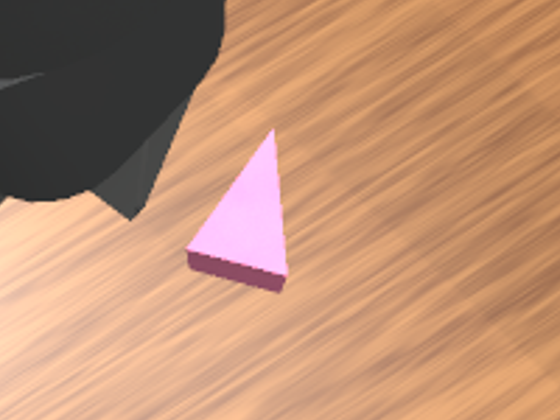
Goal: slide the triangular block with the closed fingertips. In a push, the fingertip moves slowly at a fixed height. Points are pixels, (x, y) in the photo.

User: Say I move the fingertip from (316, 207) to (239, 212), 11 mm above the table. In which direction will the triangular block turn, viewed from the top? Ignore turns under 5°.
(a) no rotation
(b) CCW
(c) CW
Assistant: b

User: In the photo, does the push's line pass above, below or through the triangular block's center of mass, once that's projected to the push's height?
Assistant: Above it

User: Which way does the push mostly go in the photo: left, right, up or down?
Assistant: left
